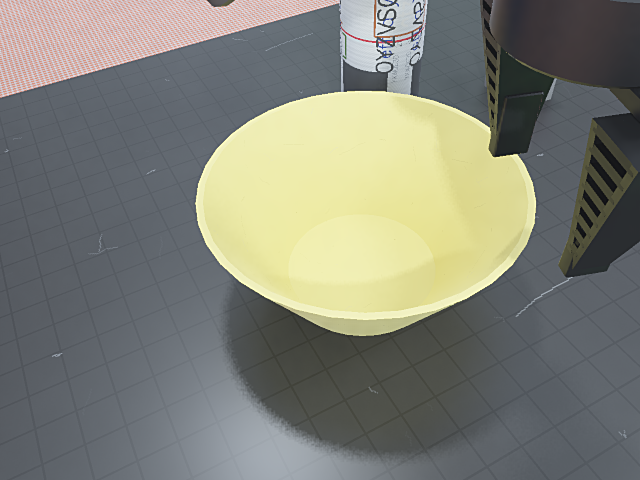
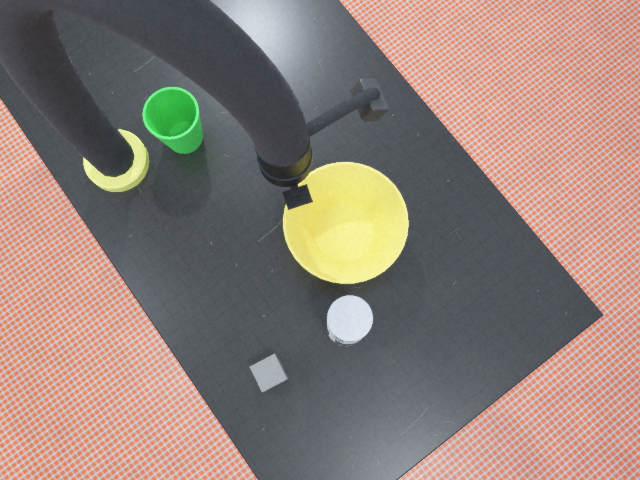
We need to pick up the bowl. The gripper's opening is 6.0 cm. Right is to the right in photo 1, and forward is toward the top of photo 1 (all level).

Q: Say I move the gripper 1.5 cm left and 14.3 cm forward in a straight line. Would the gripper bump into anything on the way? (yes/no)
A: yes
